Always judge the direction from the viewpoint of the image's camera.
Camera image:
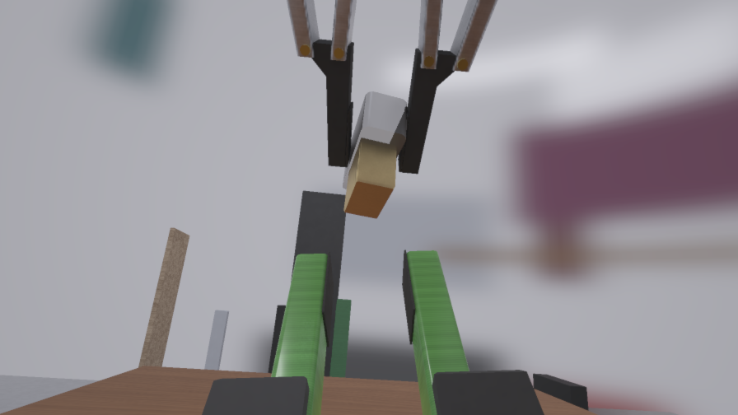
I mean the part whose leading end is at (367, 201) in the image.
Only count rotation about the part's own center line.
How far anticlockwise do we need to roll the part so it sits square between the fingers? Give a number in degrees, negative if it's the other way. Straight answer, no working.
11.5
